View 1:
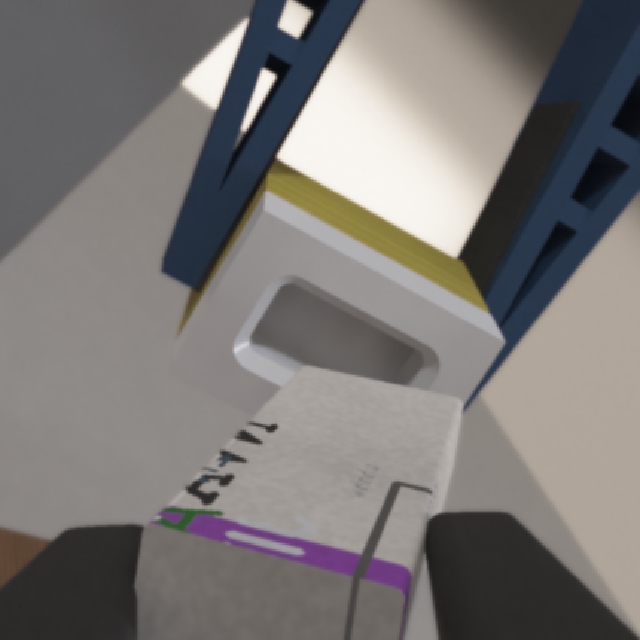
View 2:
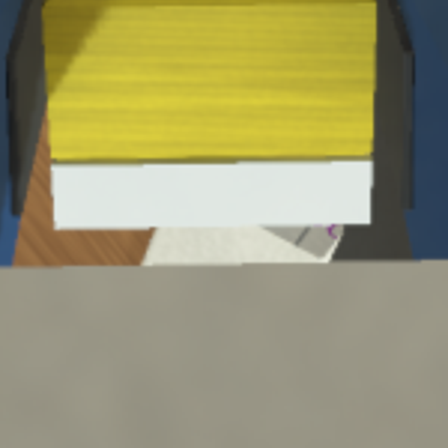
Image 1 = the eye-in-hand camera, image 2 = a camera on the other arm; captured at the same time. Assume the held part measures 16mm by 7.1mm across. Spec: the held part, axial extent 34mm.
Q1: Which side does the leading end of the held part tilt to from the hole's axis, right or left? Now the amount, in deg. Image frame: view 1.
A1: 15° right

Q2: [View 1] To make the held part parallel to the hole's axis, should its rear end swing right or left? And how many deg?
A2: 15° right

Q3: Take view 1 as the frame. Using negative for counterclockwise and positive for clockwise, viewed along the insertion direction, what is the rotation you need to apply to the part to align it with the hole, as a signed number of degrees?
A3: +23°

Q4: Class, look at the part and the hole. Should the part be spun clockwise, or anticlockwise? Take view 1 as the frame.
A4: clockwise

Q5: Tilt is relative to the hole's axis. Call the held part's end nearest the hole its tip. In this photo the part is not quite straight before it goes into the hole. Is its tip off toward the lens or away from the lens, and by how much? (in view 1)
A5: Away from the lens, 13°

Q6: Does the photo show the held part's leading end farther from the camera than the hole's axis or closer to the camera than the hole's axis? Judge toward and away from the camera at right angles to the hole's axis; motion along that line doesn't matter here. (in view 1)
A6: farther

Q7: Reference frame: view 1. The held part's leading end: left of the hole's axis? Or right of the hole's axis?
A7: right
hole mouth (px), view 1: (338, 357)
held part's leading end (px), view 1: (375, 417)
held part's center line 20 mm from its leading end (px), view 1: (322, 509)
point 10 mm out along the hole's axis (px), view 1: (343, 408)
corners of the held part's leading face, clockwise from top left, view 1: (301, 363), (464, 399), (452, 473), (290, 435)
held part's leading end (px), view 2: (260, 203)
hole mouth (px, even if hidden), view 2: (211, 163)
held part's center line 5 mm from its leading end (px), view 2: (243, 243)
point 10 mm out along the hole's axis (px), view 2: (212, 249)
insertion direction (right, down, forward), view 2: [-0.01, -0.88, -0.48]
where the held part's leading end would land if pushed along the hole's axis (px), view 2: (260, 155)
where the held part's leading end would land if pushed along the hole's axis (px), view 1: (370, 388)
